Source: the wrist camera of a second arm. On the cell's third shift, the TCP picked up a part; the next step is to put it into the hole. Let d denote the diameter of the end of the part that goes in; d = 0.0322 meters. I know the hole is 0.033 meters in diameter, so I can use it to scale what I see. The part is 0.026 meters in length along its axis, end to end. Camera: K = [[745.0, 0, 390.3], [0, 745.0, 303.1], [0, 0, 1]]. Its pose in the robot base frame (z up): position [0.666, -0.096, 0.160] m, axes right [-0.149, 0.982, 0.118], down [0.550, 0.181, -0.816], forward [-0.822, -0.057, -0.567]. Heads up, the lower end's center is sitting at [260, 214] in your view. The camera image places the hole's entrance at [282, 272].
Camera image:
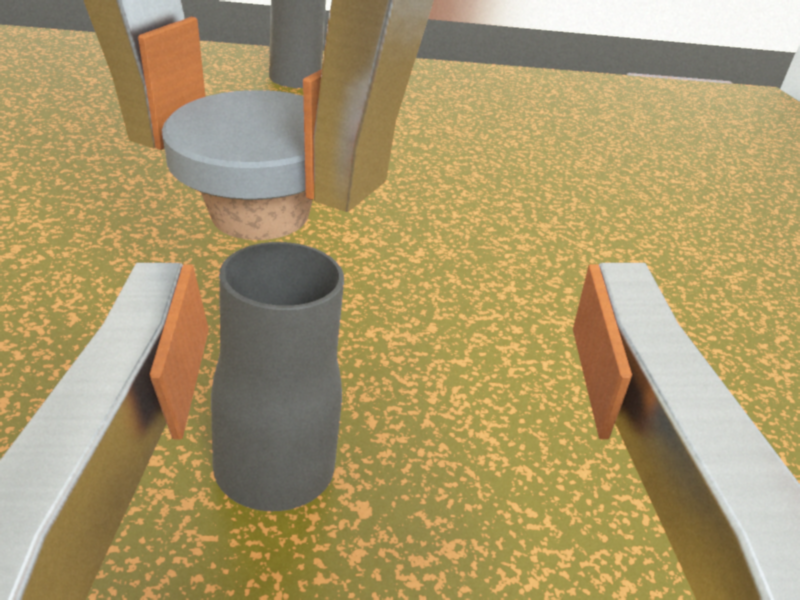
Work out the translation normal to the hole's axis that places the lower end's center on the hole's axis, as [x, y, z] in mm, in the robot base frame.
[-3.7, 5.9, 0.0]
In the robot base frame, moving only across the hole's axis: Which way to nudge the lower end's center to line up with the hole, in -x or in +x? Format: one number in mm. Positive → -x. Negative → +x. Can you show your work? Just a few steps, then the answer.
Move right ≈ 6.6 mm, along [-0.26, 0.97, 0.00]
Move away from the camera ≈ 2.1 mm, along [-0.97, -0.26, 0.00]
x: 6.6 × -0.26 + 2.1 × -0.97 = -3.8 mm
=> 3.8
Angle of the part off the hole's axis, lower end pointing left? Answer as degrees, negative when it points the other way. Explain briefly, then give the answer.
Lower end at [260, 214]
20 mm back along its center line: [256, 146]
If it were straight, that would be at [262, 145]
The difference has a component of 6.0 px left
At about 3.96 px/mm, that's 6.0 / 3.96 = 1.5 mm
Its tail end leans asin(1.5 / 20) = 4° that way, so its lower end points right
=> -4
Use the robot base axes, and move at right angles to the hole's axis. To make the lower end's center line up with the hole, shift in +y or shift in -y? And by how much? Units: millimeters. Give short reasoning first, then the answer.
Move right ≈ 6.6 mm, along [-0.26, 0.97, 0.00]
Move away from the camera ≈ 2.1 mm, along [-0.97, -0.26, 0.00]
y: 6.6 × 0.97 + 2.1 × -0.26 = 5.9 mm
=> +y, 5.9 mm
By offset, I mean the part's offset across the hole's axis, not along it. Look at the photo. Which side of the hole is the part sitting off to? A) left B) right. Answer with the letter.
A
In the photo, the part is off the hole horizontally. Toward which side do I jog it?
The right side
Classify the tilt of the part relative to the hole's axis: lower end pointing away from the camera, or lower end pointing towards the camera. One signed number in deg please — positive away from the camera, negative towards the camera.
2
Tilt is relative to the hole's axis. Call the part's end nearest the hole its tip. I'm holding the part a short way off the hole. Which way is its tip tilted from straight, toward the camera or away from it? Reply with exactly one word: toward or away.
away
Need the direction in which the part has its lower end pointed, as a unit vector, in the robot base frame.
[-0.05, 0.06, -1.00]
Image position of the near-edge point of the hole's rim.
[282, 305]
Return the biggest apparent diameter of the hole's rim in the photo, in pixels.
114 px
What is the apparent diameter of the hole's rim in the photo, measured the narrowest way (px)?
61 px
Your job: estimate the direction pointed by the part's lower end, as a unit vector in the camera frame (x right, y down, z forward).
[-0.05, 0.79, 0.61]
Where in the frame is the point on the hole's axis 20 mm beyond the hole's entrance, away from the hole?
[285, 212]
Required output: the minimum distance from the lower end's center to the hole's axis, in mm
7.0 mm
